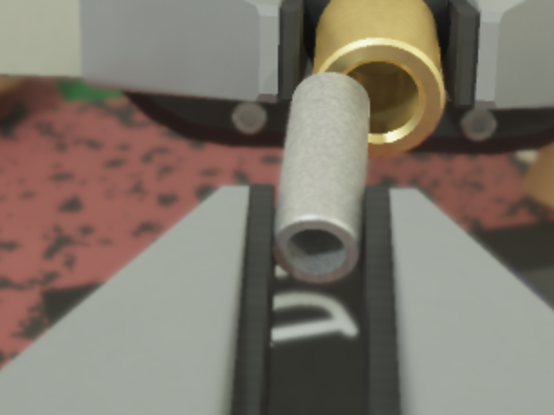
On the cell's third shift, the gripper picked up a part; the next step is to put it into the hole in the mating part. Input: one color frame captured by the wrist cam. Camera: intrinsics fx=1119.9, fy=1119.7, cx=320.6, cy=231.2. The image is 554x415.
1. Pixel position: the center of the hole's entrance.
(377, 101)
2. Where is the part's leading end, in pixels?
(330, 105)
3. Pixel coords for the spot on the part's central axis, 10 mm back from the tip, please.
(323, 174)
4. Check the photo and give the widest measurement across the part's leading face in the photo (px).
78
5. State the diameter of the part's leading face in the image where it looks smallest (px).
64
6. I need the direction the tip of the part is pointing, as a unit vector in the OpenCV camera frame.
[0.07, -0.66, 0.75]
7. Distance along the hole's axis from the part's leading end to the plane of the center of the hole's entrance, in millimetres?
0.9 mm
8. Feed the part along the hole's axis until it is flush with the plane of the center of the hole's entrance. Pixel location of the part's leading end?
(331, 100)
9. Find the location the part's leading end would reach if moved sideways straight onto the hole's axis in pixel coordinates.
(378, 106)
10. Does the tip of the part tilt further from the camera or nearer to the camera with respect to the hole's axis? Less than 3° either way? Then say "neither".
nearer
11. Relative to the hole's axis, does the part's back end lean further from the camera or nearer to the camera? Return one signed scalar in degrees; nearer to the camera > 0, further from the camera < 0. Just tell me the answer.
-7
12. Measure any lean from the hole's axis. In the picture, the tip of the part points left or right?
right
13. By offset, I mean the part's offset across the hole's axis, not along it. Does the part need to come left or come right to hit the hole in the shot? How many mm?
Right, 4.3 mm
